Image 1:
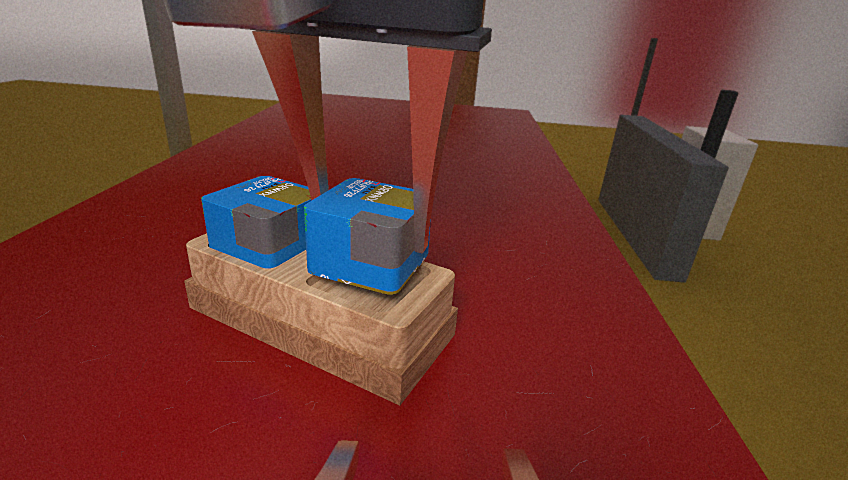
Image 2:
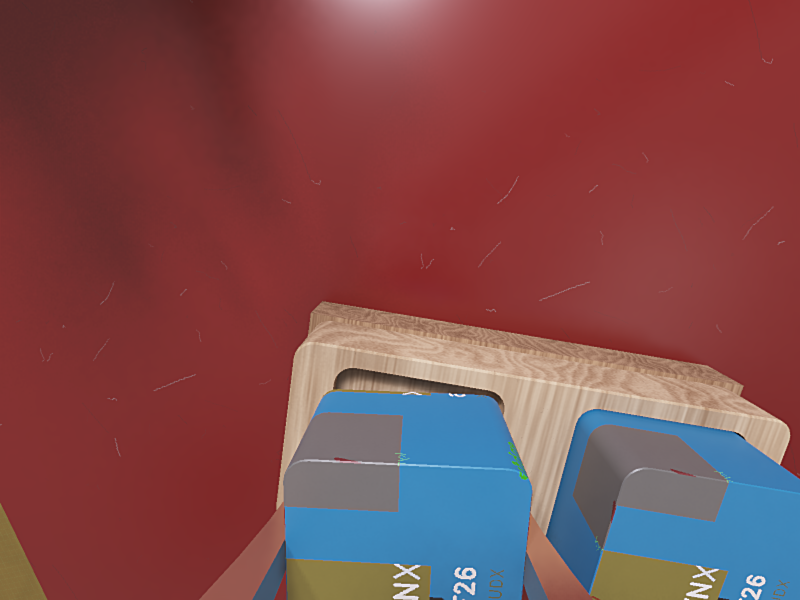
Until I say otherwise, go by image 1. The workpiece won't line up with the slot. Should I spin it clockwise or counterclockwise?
Spin it 8° clockwise.
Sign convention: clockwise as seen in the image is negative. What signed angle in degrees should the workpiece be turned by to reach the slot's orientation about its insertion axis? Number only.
-8
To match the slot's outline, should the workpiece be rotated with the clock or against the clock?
with
